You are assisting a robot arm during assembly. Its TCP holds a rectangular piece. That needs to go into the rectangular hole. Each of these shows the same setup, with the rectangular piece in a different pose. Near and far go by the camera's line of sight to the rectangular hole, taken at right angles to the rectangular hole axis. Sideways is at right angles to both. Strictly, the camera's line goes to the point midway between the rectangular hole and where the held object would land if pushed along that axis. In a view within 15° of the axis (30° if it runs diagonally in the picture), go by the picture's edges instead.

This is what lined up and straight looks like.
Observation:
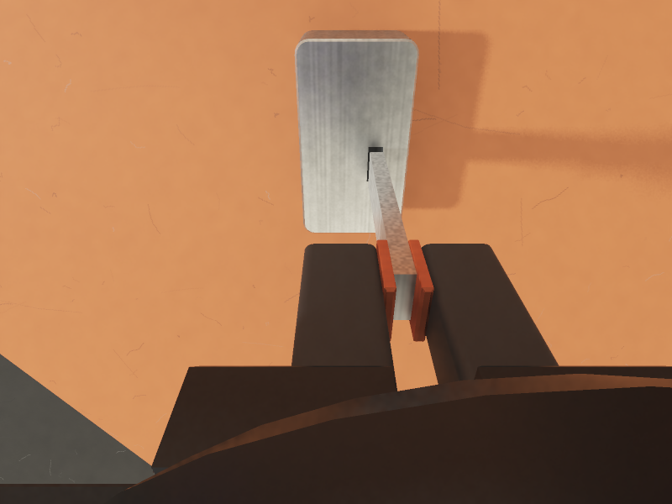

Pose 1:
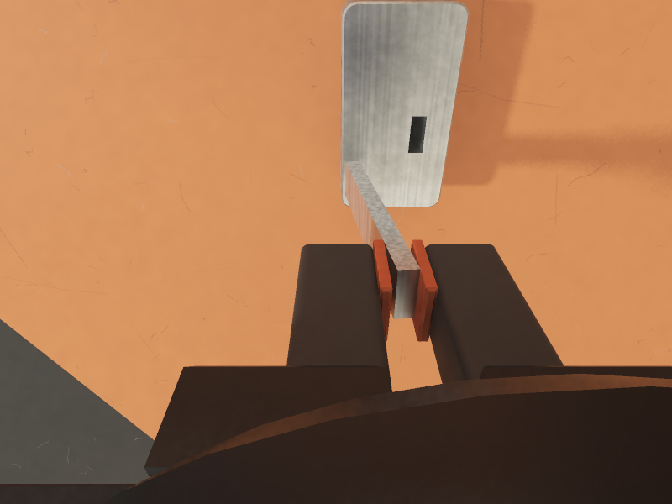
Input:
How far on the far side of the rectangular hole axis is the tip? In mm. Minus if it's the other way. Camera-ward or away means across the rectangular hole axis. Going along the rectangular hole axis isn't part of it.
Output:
4
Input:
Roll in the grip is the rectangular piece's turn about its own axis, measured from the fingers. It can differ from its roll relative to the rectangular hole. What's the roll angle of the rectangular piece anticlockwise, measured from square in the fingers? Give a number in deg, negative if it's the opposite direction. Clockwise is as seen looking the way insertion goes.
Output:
0
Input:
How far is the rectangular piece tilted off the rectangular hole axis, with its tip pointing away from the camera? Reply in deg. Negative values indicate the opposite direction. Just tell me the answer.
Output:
1
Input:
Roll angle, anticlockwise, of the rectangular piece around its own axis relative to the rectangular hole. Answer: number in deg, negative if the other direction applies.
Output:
0
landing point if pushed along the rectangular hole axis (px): (351, 168)
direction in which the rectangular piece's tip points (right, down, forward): [-0.13, -0.51, 0.85]
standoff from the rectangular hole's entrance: 7 mm

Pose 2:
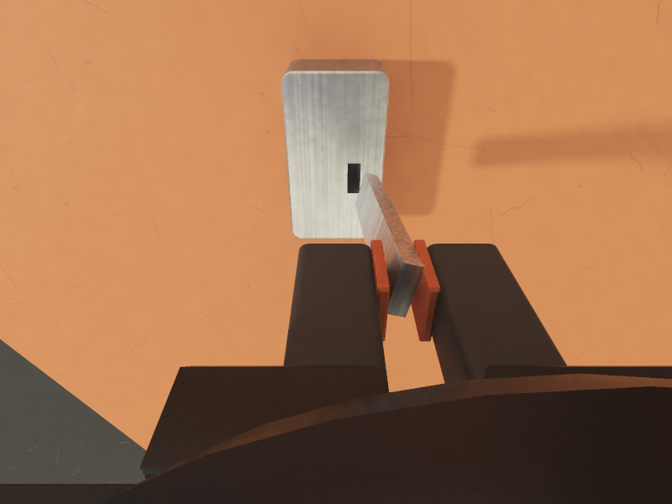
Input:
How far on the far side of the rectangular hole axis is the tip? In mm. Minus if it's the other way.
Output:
-3
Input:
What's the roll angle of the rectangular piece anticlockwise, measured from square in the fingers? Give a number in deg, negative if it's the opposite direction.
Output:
-15
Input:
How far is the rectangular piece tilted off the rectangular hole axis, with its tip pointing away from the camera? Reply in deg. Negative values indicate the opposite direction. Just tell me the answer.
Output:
8
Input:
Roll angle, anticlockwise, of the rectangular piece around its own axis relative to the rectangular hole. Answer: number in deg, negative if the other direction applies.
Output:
-15
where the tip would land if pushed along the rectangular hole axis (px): (363, 169)
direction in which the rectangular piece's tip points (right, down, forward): [-0.05, -0.44, 0.90]
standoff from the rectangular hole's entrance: 15 mm

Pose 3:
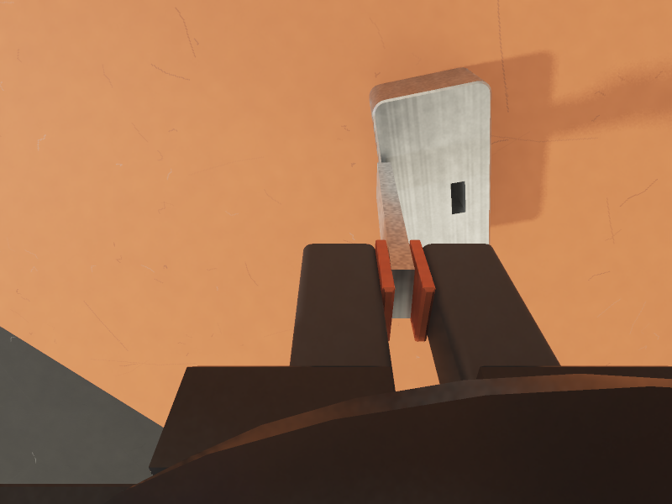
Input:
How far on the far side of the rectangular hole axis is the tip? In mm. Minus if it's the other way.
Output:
-16
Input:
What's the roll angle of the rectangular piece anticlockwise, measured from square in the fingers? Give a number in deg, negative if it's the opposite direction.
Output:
1
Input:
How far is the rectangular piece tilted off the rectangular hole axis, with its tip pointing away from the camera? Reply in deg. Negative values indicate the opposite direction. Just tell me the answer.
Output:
4
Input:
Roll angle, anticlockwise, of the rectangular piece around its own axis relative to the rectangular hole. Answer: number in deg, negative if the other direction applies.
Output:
-10
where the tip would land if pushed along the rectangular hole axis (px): (382, 176)
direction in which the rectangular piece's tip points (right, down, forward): [0.05, -0.50, 0.86]
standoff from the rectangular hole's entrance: 2 mm

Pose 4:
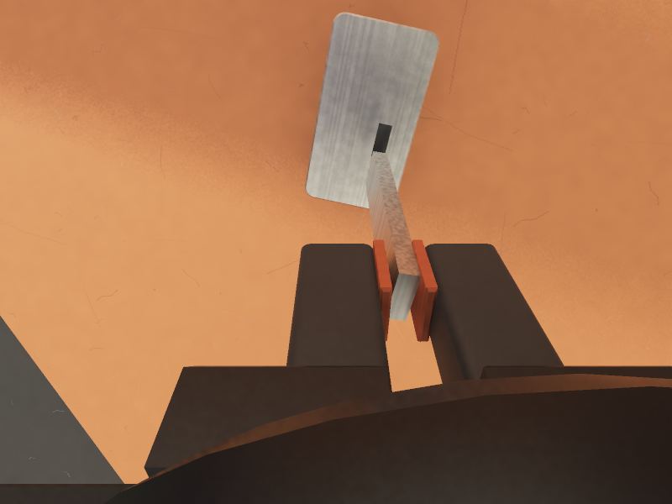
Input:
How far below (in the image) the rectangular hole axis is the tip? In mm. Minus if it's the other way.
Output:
4
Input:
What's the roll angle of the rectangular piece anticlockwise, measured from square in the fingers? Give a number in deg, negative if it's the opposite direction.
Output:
-9
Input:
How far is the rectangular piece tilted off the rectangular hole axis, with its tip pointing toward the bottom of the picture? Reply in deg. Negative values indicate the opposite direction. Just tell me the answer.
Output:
-7
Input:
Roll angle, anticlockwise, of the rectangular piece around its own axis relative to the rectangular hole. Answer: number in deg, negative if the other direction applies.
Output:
2
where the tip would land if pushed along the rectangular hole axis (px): (374, 153)
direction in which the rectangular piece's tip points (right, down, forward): [0.00, -0.56, 0.83]
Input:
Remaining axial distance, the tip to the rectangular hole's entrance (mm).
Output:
Hard to tell from nearly end-on: probably 14 to 28 mm. A side view would help.

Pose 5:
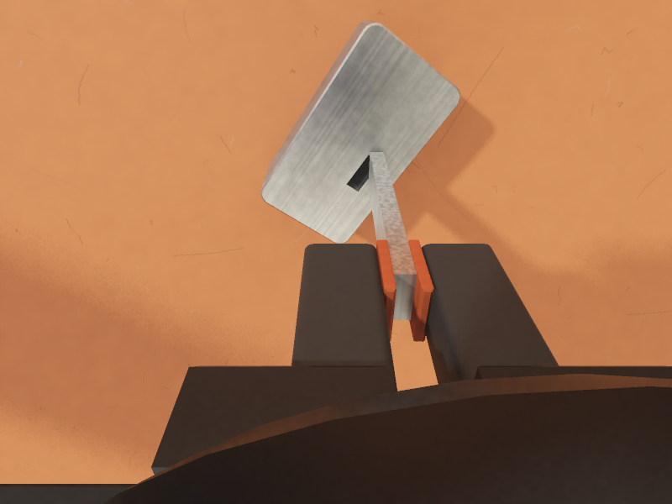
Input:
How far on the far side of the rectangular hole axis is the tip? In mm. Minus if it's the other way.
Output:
0
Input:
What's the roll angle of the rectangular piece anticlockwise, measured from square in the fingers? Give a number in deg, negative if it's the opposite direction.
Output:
0
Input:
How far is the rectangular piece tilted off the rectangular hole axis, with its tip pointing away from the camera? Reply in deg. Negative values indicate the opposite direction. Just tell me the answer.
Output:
-2
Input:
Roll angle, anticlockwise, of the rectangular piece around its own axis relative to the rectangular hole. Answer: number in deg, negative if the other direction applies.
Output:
35
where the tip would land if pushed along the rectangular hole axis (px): (375, 168)
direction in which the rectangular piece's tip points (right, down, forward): [0.00, -0.56, 0.83]
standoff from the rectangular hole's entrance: 0 mm

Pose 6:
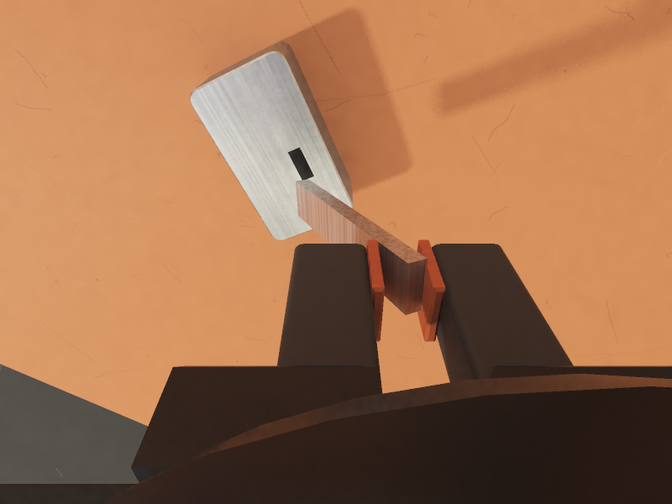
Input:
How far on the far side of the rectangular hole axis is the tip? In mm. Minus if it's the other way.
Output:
2
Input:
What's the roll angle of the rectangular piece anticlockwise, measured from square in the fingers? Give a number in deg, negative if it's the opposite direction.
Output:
2
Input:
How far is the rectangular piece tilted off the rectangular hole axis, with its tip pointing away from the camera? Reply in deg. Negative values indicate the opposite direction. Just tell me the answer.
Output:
14
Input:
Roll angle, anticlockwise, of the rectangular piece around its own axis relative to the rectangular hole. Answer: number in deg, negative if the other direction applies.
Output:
-23
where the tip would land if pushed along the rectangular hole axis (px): (307, 171)
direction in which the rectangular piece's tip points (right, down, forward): [-0.41, -0.39, 0.83]
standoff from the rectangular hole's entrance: 18 mm

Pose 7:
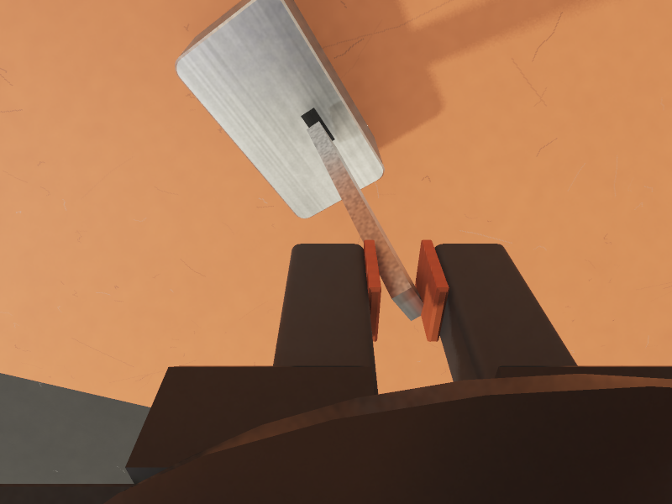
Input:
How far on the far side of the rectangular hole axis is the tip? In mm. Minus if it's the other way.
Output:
1
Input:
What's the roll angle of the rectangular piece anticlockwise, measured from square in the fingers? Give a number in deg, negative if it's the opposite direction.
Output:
29
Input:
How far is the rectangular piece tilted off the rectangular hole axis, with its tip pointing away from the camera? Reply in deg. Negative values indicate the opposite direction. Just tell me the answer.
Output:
-7
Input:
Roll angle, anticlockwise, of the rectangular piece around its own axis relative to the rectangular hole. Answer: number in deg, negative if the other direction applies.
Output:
-2
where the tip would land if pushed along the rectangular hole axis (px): (321, 132)
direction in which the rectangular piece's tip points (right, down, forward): [-0.30, -0.70, 0.65]
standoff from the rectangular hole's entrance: 4 mm
